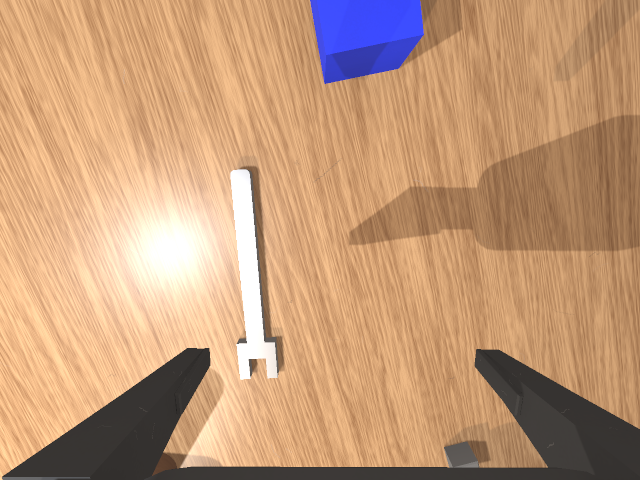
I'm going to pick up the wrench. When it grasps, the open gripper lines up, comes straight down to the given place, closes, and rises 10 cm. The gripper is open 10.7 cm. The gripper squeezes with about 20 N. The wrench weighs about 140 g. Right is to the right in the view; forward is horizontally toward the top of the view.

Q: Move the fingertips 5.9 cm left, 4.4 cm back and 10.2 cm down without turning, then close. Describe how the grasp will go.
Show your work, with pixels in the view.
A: Open fingertips: (184, 331) and (324, 331)
Their height above the table: 0.5 cm
Way in: clear.
The fingers overlap it by 0.3 cm from their tips.
Width at the pads: 1.3 cm
Once gripped, the pads press on it head-on.
Weight: about 140 g
Center of mass: (252, 289), 3.4 cm horizontally from the middle of where it's gripped
The pads can hold that.
Answer: It's held firmly, and lifts cleanly.

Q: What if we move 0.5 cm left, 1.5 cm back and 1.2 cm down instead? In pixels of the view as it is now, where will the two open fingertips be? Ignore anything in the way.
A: (211, 369) and (447, 370)

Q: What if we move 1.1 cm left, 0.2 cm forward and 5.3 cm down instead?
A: (224, 300) and (410, 300)

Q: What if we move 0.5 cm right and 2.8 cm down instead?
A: (240, 323) and (456, 324)

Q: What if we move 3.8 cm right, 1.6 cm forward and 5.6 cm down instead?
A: (308, 274) and (494, 275)

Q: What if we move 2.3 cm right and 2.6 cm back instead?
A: (268, 411) and (521, 412)

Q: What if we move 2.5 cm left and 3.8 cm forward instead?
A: (137, 265) and (419, 266)
